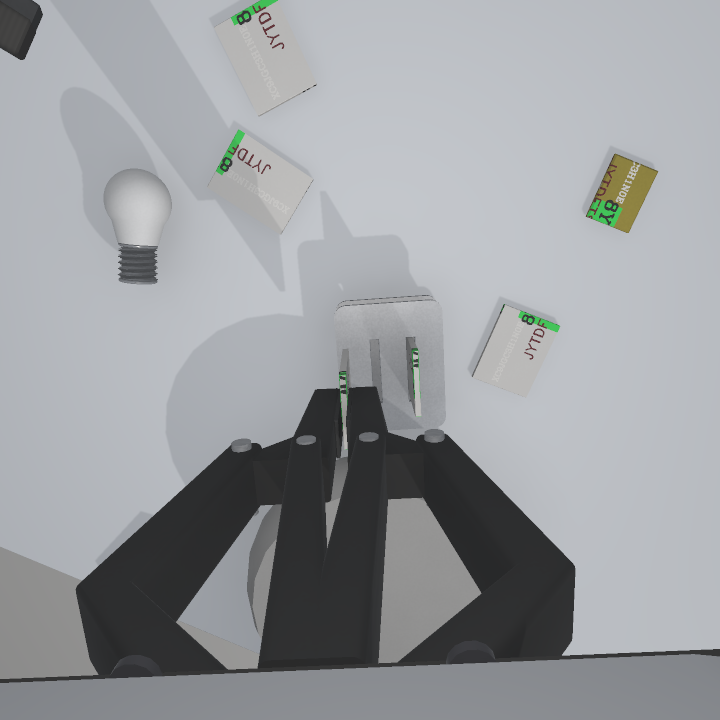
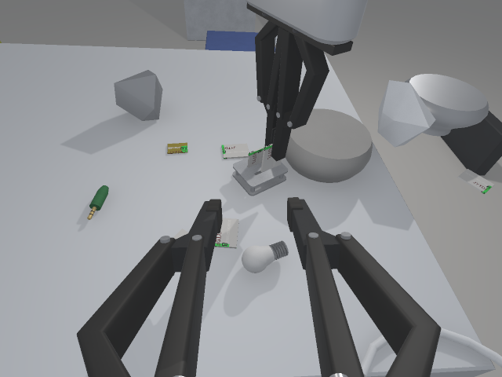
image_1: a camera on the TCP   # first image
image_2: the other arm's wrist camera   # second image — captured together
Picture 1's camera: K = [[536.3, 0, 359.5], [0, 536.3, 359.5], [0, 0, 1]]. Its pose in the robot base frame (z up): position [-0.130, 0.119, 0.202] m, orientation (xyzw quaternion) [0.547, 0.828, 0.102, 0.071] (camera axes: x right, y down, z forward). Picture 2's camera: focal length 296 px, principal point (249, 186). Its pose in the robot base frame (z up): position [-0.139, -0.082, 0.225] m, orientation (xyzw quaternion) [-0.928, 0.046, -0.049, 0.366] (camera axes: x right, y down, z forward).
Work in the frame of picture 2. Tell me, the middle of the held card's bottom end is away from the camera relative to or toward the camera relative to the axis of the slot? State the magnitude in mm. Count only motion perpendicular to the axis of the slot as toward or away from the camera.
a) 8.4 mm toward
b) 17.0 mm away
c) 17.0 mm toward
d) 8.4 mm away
a

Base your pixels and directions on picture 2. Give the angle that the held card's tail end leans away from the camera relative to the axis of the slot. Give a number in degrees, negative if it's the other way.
+1
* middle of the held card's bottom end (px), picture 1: (347, 381)
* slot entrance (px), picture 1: (376, 372)
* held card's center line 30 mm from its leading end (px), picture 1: (345, 410)
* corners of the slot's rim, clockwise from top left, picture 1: (370, 340), (378, 339), (382, 403), (374, 403)
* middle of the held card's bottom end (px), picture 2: (270, 168)
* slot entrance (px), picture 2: (264, 170)
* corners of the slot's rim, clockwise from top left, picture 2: (253, 173), (272, 165), (274, 167), (255, 175)
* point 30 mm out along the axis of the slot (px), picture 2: (267, 148)
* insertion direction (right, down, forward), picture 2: [-0.06, 0.68, 0.73]
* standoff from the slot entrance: 12.1 mm
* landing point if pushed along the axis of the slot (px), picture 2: (269, 176)
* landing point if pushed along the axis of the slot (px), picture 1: (348, 372)
